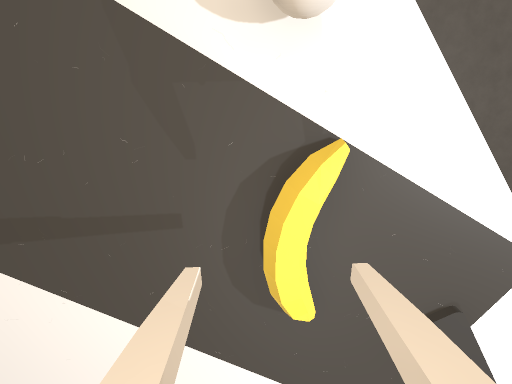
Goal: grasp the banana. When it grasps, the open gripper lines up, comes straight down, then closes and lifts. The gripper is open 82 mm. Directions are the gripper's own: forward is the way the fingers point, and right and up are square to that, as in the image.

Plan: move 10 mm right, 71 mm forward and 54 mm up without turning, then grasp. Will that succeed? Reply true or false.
false

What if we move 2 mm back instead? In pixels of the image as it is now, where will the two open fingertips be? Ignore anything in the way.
[200, 277] and [352, 274]

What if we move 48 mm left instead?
[113, 277] and [263, 273]
